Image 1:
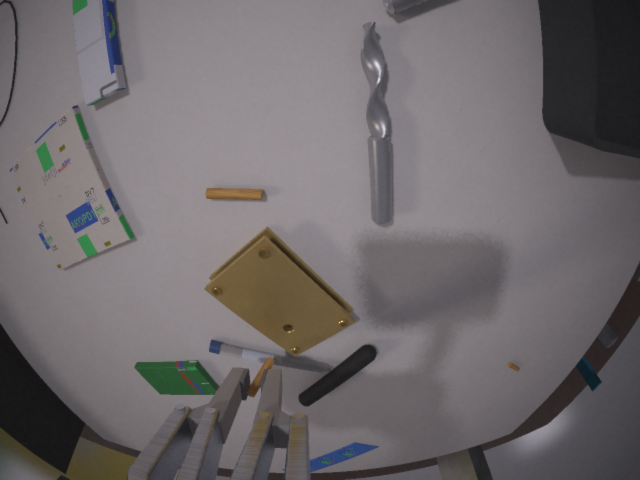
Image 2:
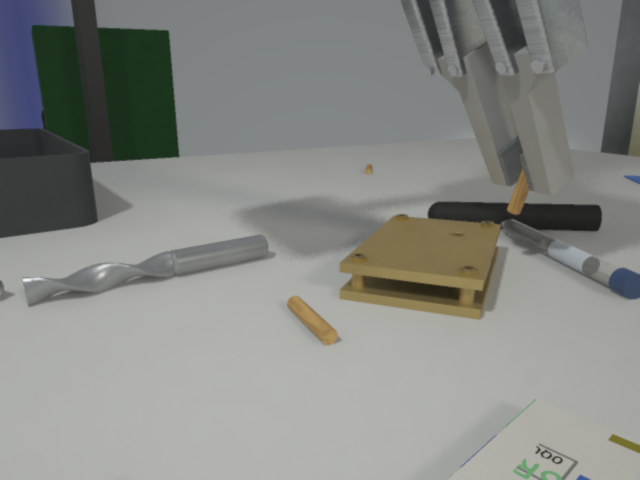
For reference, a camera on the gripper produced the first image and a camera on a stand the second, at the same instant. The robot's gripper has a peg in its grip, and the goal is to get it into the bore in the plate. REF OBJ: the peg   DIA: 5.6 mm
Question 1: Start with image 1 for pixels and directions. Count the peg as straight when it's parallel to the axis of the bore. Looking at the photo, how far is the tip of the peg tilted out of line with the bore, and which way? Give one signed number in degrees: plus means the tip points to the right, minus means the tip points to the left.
20°

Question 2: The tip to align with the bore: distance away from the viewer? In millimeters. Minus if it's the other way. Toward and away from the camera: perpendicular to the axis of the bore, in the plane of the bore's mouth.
-21.0

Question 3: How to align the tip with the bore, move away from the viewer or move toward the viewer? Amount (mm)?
Toward, 21.0 mm
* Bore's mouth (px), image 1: [288, 328]
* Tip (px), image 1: [270, 360]
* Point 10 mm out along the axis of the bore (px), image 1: [287, 340]
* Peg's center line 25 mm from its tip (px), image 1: [253, 389]
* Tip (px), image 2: [513, 210]
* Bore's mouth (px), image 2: [456, 234]
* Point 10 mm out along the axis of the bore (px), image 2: [458, 211]
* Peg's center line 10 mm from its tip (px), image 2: [521, 190]
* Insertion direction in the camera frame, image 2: [0.01, 0.96, 0.29]
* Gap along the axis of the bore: 10.7 mm
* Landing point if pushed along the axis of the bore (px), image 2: [511, 235]
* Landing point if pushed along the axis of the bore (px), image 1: [271, 347]
